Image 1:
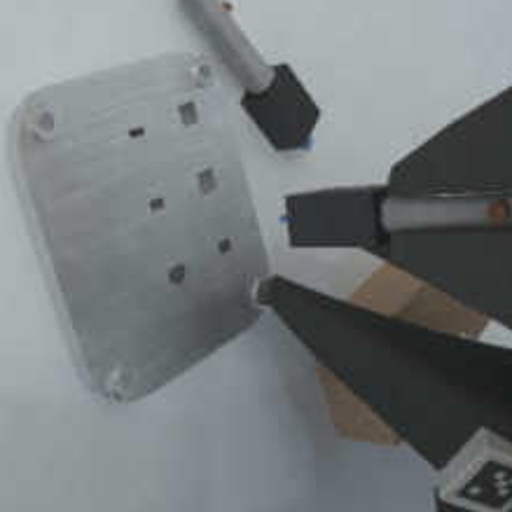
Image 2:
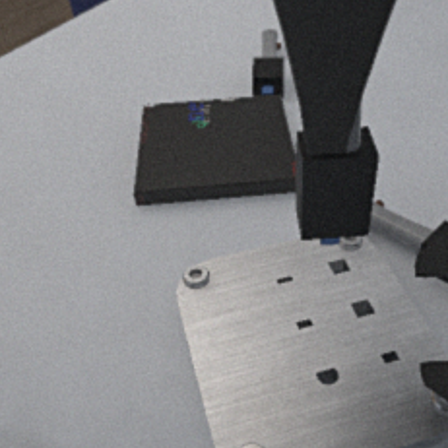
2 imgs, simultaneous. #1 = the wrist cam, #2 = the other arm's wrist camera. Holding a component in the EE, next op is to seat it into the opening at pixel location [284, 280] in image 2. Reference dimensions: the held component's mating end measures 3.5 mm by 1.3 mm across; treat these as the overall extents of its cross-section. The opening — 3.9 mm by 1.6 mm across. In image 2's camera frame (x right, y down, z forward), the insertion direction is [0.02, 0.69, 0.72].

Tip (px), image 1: (285, 217)
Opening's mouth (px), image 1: (137, 132)
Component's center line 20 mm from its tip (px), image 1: (393, 213)
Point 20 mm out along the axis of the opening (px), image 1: (216, 119)
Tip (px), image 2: (329, 242)
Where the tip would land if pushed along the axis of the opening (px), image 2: (323, 336)
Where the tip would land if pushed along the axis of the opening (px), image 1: (173, 221)

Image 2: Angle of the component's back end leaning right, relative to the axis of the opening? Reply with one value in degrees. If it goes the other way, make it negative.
0

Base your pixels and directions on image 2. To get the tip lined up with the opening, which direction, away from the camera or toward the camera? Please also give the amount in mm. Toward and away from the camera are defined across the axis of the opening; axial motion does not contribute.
16 mm away

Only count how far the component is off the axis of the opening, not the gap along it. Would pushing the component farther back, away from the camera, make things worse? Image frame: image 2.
No

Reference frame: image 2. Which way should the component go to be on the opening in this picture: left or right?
left

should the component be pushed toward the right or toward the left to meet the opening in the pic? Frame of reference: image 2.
toward the left

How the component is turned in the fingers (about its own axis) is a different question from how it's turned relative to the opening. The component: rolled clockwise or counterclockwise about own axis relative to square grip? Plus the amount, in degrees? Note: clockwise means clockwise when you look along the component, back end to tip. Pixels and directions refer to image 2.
Hard to tell from this view: probably between 13° clockwise and 17° counterclockwise. I'd look again from closer, or from another side.

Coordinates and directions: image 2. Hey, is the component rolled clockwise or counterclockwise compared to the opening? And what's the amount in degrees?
Hard to tell from this view: probably between 19° clockwise and 11° counterclockwise. A closer look or another angle would help.

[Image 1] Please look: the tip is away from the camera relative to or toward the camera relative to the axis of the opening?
Away

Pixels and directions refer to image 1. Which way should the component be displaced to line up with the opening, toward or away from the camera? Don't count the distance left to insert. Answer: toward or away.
toward

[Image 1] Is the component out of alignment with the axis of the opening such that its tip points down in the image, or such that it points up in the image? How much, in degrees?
0°
